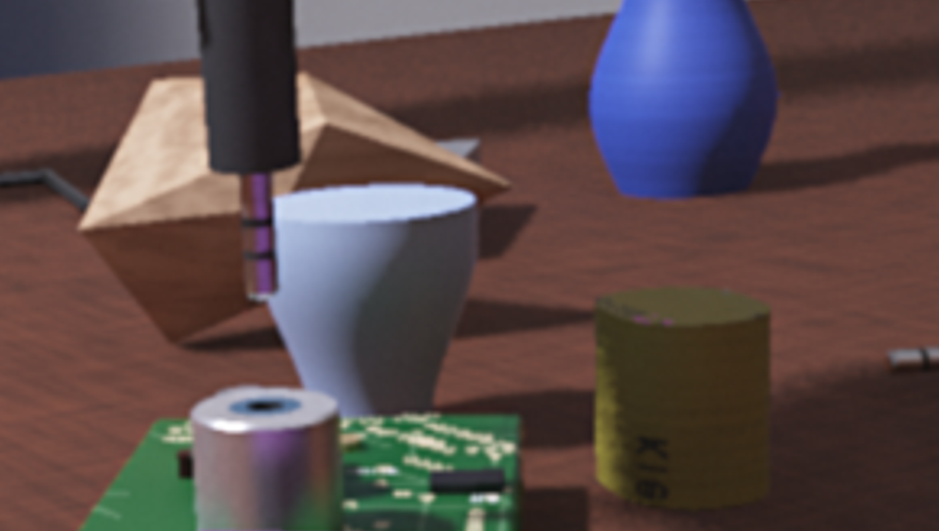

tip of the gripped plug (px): (262, 295)
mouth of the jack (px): (265, 406)
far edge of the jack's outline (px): (265, 401)
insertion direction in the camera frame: [0.07, 0.97, 0.22]
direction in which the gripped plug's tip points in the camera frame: [0.09, 0.95, 0.31]
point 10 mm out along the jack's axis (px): (260, 312)
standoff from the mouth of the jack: 11.5 mm
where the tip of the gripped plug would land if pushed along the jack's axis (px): (268, 402)
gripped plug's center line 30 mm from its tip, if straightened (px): (248, 4)
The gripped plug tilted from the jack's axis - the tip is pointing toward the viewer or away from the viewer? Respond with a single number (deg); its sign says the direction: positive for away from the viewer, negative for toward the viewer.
5
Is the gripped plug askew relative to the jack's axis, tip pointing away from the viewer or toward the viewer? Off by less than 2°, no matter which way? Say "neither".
away
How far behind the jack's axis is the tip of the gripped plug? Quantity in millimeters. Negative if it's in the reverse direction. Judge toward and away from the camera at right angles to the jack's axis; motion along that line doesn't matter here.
1.6
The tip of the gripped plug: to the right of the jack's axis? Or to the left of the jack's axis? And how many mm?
right, 0.3 mm
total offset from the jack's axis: 1.7 mm
